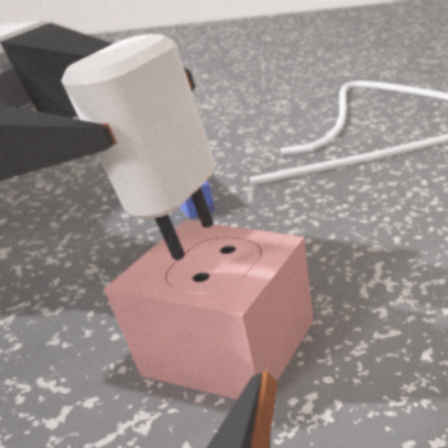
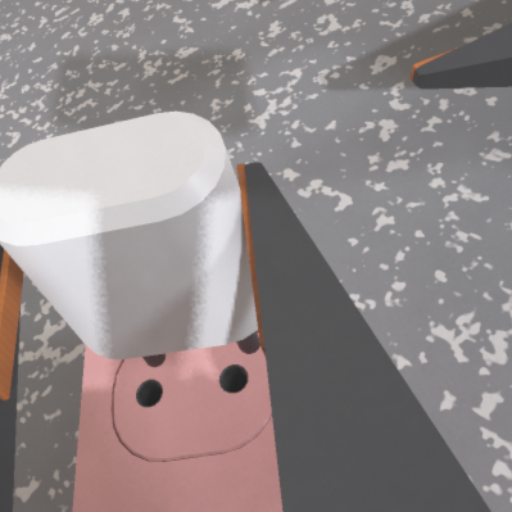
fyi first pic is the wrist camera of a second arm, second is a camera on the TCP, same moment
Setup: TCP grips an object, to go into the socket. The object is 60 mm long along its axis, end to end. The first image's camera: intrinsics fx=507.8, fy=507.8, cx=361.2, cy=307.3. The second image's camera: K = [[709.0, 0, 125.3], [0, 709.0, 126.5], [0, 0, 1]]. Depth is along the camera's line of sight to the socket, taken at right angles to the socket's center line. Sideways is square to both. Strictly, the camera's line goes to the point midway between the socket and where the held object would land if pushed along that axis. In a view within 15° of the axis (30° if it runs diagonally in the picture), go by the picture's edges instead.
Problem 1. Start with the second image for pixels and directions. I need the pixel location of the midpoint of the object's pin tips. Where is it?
x=202, y=351
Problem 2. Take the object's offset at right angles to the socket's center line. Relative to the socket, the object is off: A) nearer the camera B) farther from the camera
A
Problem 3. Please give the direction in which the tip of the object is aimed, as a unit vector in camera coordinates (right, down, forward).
[0.32, 0.64, 0.69]
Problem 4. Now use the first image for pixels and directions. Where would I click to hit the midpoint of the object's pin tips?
x=194, y=240
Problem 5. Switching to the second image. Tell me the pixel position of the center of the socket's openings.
x=190, y=386
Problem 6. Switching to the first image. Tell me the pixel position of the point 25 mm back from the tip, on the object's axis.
x=167, y=174
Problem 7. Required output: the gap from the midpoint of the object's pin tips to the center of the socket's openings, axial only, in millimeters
14
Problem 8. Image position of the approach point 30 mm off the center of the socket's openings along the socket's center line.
x=196, y=187
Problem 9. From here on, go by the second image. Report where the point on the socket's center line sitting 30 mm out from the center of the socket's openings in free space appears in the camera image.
x=135, y=314
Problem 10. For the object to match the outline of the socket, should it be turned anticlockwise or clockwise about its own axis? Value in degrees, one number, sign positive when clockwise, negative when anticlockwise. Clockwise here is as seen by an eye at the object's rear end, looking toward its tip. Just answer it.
0
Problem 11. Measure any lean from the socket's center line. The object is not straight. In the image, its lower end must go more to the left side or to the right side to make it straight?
right
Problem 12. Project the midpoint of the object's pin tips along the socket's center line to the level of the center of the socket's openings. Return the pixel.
x=224, y=382
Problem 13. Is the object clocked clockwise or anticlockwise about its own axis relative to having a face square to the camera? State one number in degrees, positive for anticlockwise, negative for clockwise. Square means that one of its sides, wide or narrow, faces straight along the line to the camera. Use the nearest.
-25
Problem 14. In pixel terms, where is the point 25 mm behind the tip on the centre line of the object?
x=166, y=290
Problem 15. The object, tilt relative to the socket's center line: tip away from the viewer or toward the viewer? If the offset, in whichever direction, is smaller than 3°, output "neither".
Away
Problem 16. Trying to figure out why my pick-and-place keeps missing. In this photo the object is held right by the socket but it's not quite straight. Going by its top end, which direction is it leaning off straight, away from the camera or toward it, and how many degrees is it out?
Toward the camera, 6°
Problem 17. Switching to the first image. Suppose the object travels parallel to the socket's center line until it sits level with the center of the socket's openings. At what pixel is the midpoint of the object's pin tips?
x=203, y=273
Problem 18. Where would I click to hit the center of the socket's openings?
x=214, y=263
